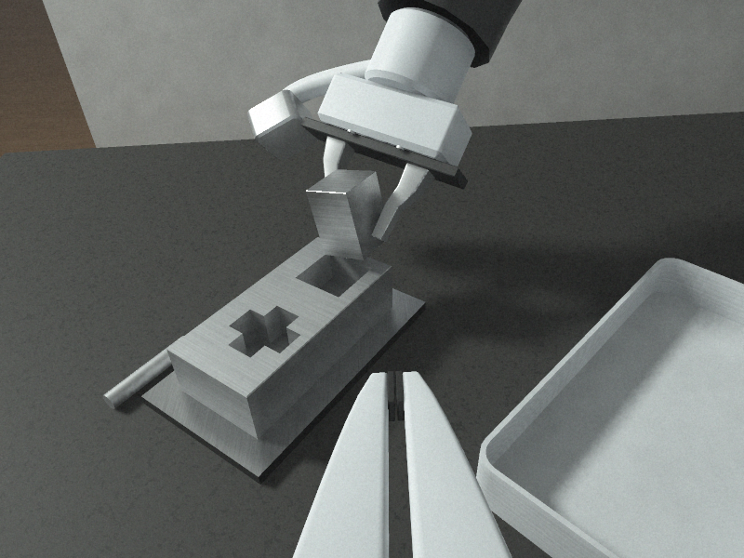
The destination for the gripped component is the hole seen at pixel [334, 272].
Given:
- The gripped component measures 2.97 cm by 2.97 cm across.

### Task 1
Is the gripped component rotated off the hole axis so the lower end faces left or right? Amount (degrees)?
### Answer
10.1° right
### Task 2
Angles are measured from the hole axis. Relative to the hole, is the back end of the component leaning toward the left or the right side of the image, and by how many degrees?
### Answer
Toward the left side, 10.1 degrees
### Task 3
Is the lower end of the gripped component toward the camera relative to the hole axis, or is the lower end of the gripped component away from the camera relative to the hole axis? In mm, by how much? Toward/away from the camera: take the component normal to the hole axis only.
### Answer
17.0 mm away
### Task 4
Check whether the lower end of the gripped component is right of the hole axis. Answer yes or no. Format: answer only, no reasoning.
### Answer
yes
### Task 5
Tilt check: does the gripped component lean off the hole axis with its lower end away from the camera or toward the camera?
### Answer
toward
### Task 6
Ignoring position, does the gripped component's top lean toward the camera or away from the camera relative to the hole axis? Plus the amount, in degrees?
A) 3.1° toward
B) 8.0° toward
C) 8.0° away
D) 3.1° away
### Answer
C
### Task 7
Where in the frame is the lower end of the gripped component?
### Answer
[358, 245]
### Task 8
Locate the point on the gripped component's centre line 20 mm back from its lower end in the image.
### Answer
[350, 216]
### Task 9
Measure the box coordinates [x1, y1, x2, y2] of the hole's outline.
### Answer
[295, 250, 372, 297]
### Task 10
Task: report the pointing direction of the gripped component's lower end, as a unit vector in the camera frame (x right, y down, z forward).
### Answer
[0.21, 0.83, 0.52]
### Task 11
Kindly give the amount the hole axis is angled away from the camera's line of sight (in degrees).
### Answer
52.6
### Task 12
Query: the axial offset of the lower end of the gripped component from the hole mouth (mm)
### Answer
6.6
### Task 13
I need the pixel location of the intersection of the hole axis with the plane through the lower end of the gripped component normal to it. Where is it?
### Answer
[333, 264]
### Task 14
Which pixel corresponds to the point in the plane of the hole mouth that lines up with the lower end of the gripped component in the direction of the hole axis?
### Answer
[358, 254]
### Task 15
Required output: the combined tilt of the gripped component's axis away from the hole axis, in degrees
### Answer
12.8
